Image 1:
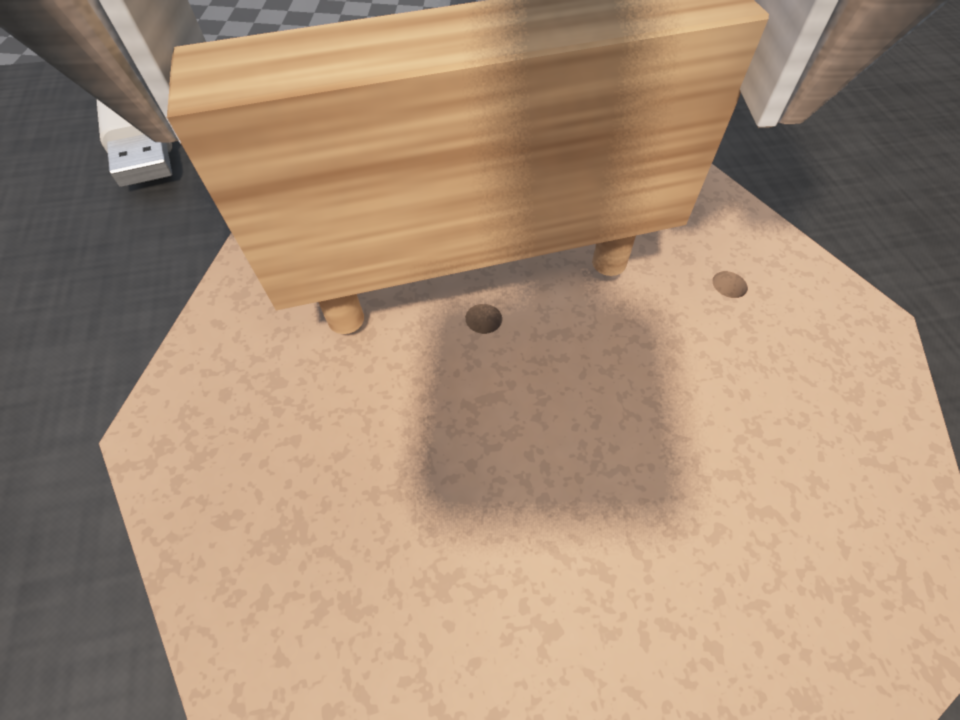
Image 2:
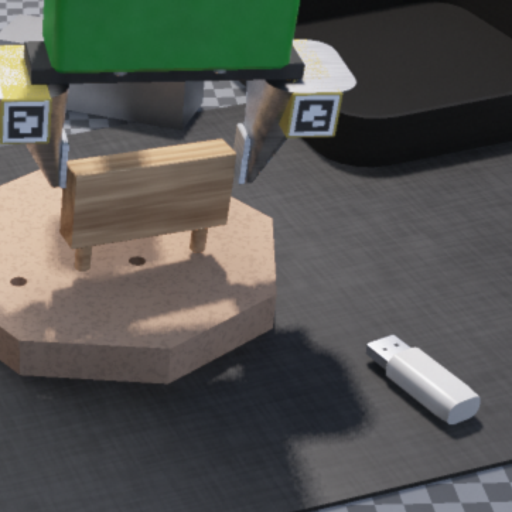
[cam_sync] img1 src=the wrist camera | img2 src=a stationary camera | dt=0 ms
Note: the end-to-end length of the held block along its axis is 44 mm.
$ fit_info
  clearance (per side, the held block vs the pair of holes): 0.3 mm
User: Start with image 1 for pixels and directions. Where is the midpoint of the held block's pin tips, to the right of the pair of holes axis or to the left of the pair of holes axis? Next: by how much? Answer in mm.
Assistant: left, 23 mm
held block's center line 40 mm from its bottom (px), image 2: [150, 166]
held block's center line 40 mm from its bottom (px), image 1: [475, 64]
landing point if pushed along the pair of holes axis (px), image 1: [480, 303]
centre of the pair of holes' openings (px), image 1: [610, 300]
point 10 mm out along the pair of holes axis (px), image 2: [78, 249]

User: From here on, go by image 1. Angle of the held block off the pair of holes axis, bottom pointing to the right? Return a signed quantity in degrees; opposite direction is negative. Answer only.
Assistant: 3

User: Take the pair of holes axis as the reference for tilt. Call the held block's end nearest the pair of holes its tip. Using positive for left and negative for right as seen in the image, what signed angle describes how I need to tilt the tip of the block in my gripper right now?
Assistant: 3°
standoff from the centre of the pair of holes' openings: 3 mm
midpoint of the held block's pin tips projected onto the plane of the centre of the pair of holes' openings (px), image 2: [140, 265]
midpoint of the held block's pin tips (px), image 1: [481, 292]

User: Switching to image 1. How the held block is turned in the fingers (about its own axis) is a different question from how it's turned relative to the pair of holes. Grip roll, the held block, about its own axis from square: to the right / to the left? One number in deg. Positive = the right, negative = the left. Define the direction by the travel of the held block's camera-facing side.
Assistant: 13
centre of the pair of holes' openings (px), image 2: [78, 271]
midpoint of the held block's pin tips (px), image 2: [140, 258]

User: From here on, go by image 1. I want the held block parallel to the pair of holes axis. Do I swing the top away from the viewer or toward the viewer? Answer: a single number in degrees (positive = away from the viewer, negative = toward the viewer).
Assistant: 1

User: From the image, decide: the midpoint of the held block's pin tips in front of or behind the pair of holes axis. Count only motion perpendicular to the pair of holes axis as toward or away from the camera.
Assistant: in front

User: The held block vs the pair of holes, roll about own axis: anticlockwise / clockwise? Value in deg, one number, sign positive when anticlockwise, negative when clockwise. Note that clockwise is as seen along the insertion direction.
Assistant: 3

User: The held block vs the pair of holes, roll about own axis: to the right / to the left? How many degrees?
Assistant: right, 3 degrees

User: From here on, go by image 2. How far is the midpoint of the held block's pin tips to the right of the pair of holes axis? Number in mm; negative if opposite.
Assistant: 23

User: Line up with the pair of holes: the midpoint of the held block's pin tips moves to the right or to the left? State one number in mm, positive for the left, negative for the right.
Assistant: 23
